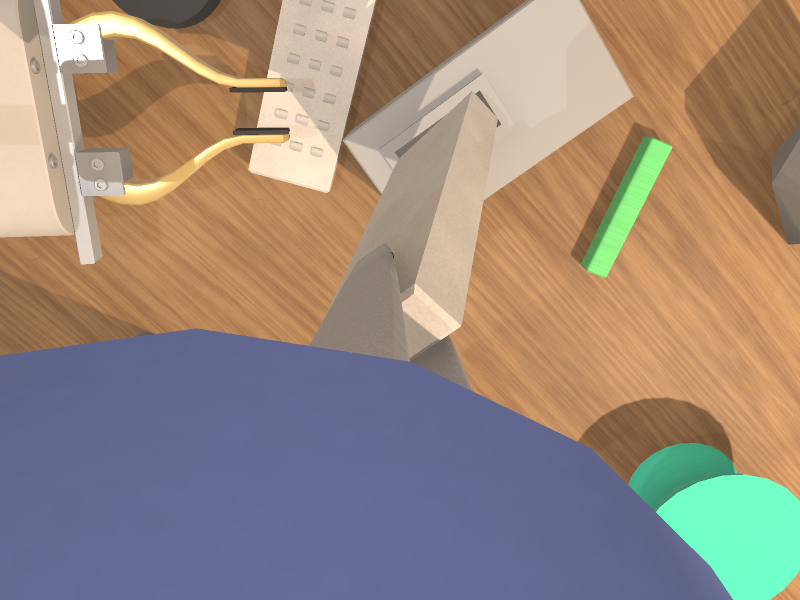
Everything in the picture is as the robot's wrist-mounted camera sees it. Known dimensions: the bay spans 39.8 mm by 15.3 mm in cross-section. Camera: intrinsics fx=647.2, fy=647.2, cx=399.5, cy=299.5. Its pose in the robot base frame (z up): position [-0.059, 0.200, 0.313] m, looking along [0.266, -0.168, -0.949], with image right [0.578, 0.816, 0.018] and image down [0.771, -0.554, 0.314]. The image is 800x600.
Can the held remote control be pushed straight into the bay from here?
Not yet. Tilt the held remote control's tail end 11° to the right and 17° toward the top of the picture, pivoting on its tip. Turn it 10° clockwise, as seen from its tail end. Shift the held remote control 2 mm to the right and 1 mm toward the bottom of the picture. Then push it straight in.
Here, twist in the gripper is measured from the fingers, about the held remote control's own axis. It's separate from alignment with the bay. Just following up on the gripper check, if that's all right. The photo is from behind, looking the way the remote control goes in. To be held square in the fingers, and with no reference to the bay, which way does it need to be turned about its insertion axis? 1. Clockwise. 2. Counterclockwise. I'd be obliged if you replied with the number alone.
1
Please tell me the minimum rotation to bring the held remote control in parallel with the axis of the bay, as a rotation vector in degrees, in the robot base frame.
[-19, -7, 0]
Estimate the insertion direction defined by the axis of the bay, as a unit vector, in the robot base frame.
[0.00, 0.00, -1.00]
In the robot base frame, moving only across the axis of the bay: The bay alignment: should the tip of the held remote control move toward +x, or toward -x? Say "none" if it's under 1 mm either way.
+x
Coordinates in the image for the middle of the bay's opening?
(447,138)
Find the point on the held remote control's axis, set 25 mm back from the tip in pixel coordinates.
(437,166)
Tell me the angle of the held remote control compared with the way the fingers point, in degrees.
19
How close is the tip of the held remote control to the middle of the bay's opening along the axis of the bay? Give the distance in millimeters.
Unclear from nearly end-on: about 7 to 34 mm. A side view would settle it.
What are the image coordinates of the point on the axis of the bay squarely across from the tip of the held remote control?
(451,141)
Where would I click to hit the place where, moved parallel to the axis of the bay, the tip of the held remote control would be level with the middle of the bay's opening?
(443,135)
